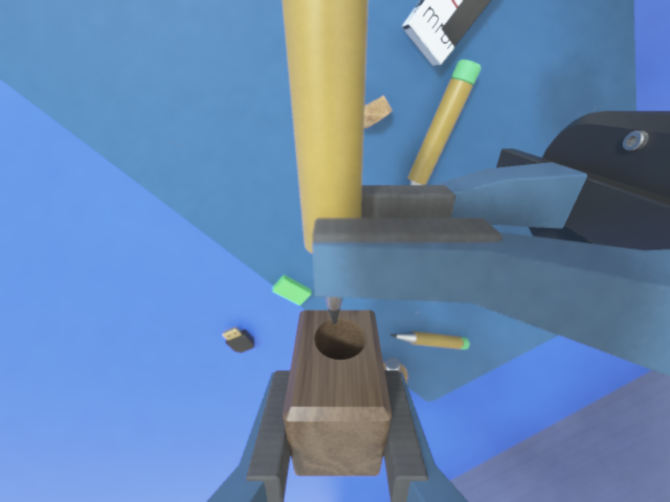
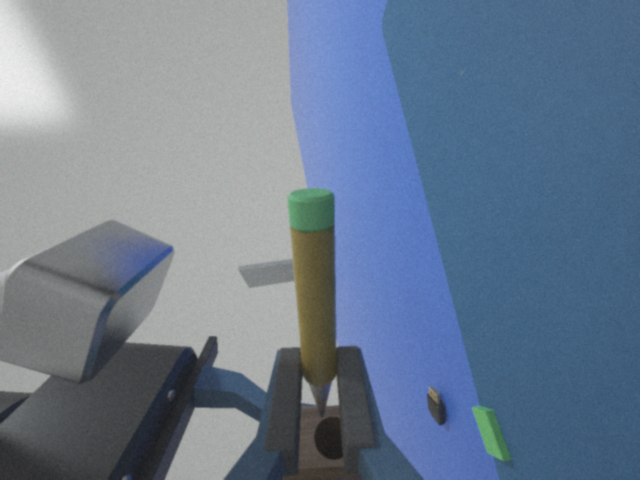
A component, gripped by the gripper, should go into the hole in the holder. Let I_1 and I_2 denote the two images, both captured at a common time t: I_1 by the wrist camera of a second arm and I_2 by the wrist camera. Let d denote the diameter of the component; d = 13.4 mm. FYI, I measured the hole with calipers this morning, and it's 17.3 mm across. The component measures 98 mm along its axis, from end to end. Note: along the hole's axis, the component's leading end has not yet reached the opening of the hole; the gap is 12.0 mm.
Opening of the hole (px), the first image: [340, 337]
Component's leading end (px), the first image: [334, 322]
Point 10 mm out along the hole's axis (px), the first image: [340, 315]
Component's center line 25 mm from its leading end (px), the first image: [332, 251]
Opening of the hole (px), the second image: [333, 436]
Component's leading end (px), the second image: [322, 416]
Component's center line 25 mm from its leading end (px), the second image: [320, 375]
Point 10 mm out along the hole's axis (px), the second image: [333, 422]
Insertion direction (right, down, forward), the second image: [0.03, 0.91, 0.41]
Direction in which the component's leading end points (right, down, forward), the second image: [0.03, 0.92, 0.40]
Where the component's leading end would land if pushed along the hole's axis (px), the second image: [322, 432]
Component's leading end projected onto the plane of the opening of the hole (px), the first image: [334, 349]
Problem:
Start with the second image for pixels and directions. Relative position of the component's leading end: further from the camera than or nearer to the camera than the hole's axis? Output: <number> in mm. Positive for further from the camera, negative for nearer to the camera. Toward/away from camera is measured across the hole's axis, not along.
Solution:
2
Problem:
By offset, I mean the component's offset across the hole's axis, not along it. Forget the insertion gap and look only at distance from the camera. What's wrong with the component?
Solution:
Too far from the camera.
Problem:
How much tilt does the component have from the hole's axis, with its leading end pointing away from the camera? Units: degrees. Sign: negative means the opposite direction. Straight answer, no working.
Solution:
-1
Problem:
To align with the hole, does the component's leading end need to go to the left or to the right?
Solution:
Right
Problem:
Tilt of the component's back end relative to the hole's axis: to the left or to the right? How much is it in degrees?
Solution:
0°
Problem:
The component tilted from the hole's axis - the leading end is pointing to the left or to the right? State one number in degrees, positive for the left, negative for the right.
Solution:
0
